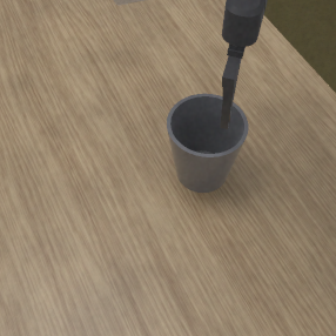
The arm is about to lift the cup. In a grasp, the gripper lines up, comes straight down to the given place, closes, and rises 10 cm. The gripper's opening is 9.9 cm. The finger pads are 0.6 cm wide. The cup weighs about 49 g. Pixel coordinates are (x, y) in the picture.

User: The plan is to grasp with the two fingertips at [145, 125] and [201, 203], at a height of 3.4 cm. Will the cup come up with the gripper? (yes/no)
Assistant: no
